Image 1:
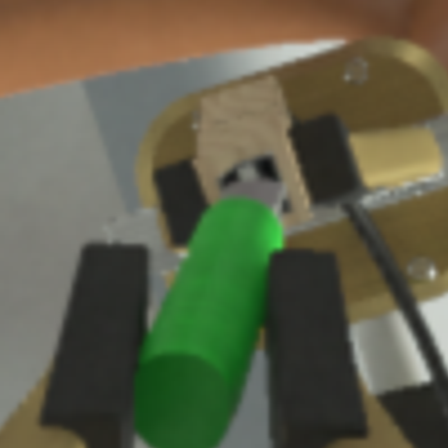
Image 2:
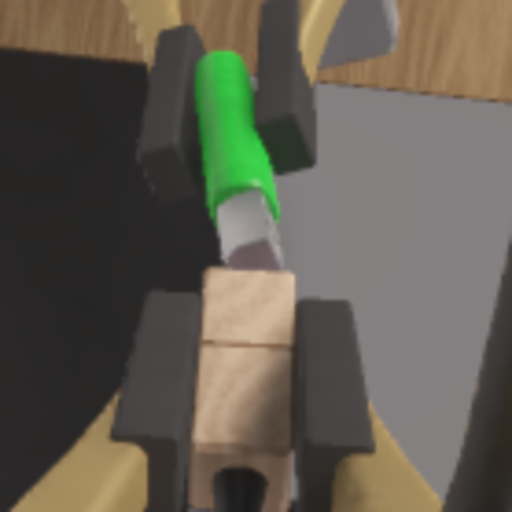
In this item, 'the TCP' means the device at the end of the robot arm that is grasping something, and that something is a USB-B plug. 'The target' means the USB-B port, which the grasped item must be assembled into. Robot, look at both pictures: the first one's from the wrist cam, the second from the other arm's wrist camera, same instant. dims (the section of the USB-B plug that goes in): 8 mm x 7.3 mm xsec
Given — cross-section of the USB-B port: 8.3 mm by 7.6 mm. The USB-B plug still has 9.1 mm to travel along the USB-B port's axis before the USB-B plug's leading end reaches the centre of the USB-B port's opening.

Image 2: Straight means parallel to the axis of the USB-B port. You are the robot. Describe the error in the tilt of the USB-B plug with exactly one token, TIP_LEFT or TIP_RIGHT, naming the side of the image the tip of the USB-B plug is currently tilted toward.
TIP_RIGHT
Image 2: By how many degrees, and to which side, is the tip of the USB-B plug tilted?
8° to the right
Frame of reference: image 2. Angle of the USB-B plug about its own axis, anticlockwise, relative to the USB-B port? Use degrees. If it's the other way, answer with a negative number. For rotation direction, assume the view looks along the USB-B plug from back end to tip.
-21
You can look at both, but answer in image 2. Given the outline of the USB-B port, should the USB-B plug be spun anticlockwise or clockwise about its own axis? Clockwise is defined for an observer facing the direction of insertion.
Anticlockwise
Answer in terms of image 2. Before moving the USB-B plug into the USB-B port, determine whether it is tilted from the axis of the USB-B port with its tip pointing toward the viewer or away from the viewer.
Toward
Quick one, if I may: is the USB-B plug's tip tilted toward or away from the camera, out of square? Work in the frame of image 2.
Toward
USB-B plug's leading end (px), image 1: (254, 208)
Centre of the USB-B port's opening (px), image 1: (253, 191)
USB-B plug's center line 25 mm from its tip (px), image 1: (224, 287)
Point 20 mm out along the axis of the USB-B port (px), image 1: (256, 250)
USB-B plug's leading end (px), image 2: (253, 264)
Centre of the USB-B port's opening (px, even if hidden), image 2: (248, 304)
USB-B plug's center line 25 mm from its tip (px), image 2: (237, 163)
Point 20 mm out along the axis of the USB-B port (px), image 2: (253, 209)
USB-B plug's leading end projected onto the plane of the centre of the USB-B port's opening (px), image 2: (250, 309)
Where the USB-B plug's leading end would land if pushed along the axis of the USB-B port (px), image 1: (252, 183)
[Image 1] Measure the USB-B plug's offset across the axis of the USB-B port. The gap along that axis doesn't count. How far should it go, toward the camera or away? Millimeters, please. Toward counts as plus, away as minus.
-1.1 mm
